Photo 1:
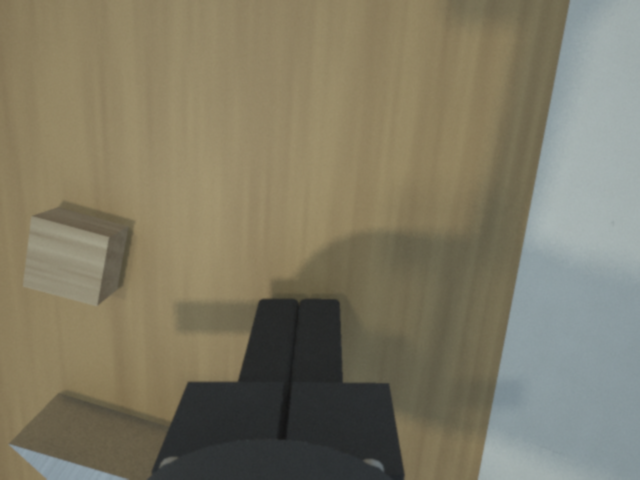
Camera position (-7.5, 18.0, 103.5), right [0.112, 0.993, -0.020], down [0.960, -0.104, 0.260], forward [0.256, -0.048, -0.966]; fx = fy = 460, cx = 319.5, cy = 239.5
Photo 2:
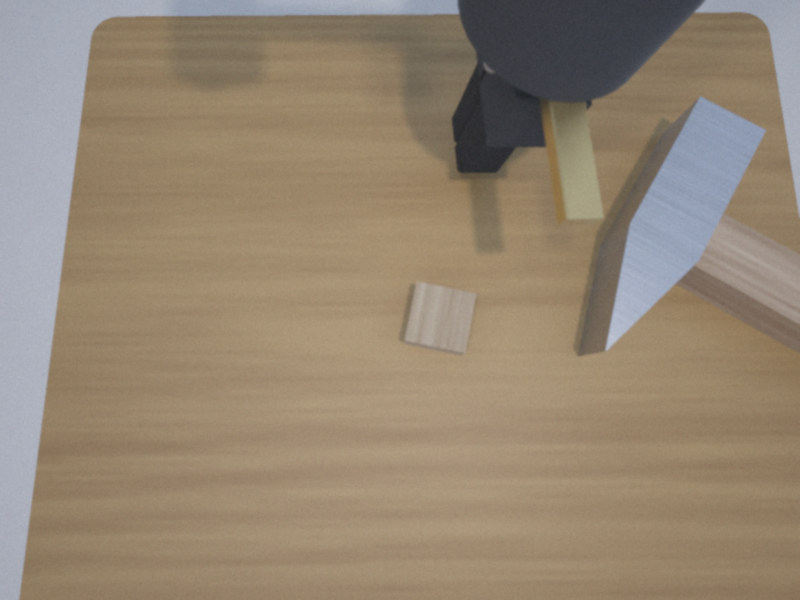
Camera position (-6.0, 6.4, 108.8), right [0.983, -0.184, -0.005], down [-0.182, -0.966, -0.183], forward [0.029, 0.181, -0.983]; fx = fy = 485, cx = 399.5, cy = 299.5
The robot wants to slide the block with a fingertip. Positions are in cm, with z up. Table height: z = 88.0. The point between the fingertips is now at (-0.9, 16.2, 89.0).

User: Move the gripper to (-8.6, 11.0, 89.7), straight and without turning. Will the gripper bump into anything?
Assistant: No
